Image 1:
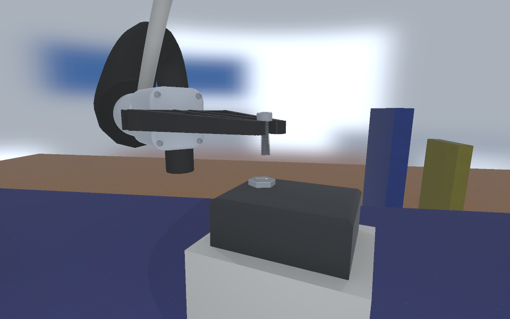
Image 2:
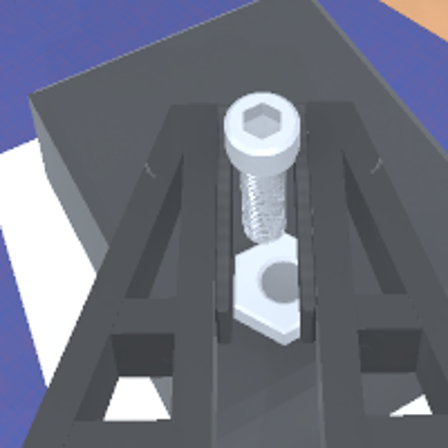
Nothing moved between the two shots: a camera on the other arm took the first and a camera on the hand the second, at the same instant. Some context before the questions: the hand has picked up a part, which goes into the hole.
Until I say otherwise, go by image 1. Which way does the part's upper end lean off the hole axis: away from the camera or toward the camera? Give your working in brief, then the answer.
If it were straight, the part would be seen about 81° from end-on
It's seen about 84° from end-on
Its upper end leans 84 - 81 = 3° away from the camera, so its tip points toward the camera
Answer: Away

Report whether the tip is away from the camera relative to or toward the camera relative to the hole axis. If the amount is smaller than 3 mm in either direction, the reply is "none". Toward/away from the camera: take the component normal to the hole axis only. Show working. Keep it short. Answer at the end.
Image 1: tip at [265, 155], hole at [262, 179]
Image 2: tip at [264, 225], hole at [284, 279]
Let g be the gap along the axis, d the offset away from image 1's camera, and s the offset to the right in image 1
s ≈ 1.6 mm
In image 1 it looks 12.1 mm out along the axis: 0.97 g + 0.25 d = 12.1
In image 2 it looks 5.9 mm out along the axis: 0.51 g - 0.68 d + 0.52 s = 5.9
Solving: g = 12.1 mm, d = 1.6 mm
Answer: none

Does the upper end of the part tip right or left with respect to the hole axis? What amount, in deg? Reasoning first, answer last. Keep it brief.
Tip at [265, 155]
20 mm back along its center line: [264, 115]
If it were straight, that would be at [266, 115]
The difference has a component of 2.1 px left
At about 2.02 px/mm, that's 2.1 / 2.02 = 1.0 mm
Its upper end leans asin(1.0 / 20) = 3° that way, so its tip points right
Answer: Left, 3°

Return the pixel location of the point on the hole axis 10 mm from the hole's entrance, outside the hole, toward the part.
[262, 159]

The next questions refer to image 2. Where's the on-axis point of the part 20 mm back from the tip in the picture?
[262, 128]

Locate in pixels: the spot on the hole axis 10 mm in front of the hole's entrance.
[284, 233]

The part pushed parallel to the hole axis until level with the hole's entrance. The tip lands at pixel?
[265, 281]

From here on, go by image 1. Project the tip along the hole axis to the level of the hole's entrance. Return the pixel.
[265, 178]
